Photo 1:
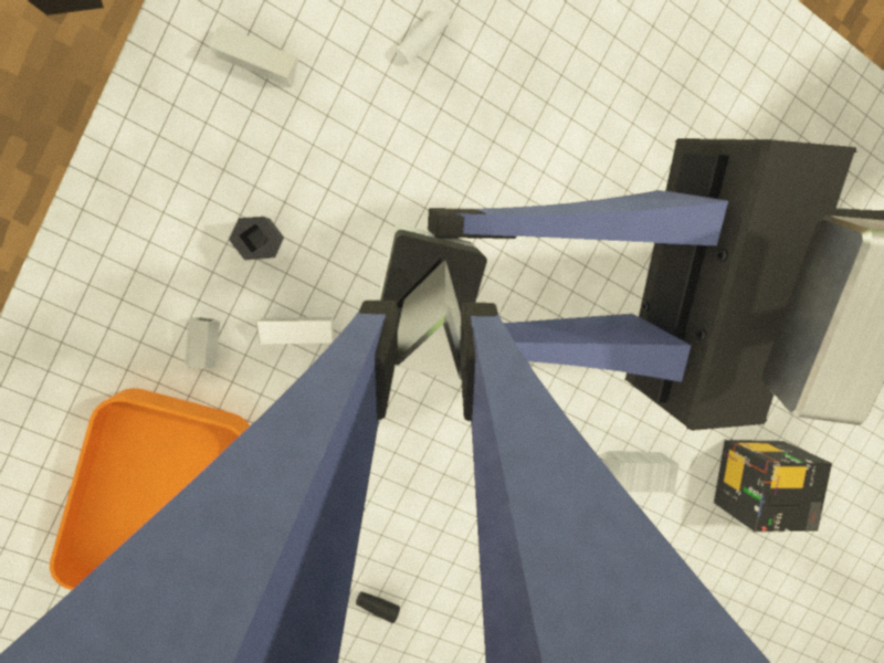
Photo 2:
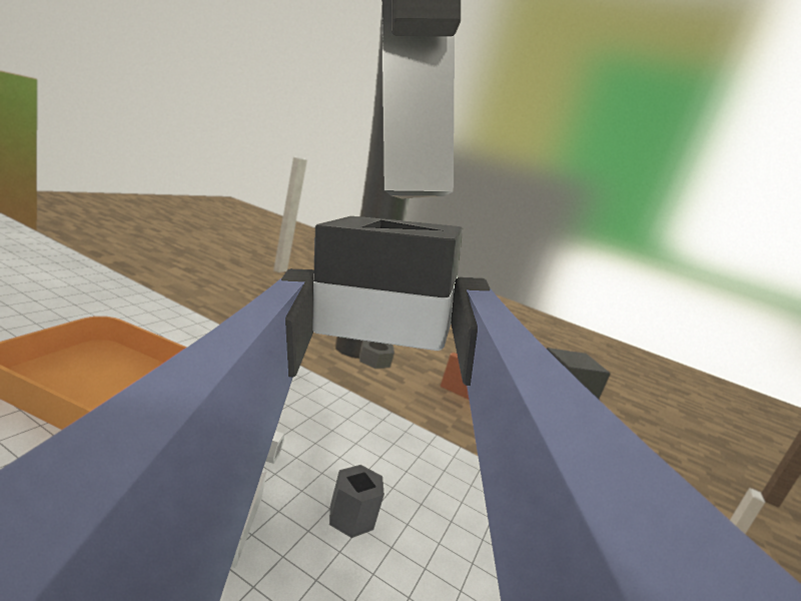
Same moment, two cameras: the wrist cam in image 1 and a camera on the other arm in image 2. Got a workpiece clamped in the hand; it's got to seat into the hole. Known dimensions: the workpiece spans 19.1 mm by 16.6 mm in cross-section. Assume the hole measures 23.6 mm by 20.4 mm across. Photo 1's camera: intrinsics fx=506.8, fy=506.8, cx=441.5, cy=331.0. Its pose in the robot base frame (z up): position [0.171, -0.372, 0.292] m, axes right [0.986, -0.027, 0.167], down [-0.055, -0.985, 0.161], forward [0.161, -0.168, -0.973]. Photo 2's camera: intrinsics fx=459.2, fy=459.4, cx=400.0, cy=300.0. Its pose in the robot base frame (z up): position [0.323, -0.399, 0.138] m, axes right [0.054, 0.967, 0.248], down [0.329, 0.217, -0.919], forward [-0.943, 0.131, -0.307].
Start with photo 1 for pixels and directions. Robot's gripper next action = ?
Swing the workpiece's tail end 8° right and 2° closer to the camera, pivoting on its tip. Shift the workpiece 2.4 mm left and 3.4 mm farther from the camera. Then push it straight in.

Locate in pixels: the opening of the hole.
(431, 295)

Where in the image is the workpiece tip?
(436, 290)

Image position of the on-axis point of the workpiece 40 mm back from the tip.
(434, 341)

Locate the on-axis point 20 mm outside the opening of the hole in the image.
(436, 312)

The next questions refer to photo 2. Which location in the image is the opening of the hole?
(395, 225)

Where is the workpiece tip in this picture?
(412, 196)

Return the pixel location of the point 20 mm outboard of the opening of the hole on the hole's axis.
(400, 150)

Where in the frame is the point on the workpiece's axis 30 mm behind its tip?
(411, 78)

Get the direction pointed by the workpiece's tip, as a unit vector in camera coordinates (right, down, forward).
[0.01, 0.99, 0.16]

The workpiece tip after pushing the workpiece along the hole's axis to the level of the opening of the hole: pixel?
(409, 227)

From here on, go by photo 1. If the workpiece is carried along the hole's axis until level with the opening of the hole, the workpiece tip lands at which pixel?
(434, 284)

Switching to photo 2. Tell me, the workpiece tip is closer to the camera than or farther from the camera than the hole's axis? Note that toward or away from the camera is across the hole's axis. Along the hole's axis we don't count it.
closer

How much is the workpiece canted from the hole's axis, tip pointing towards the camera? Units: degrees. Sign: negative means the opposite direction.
6
